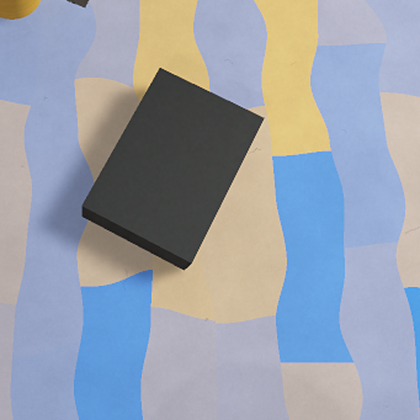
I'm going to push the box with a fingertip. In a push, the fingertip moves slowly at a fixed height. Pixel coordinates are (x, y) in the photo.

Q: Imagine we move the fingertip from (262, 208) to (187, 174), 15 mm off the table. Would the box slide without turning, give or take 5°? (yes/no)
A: yes
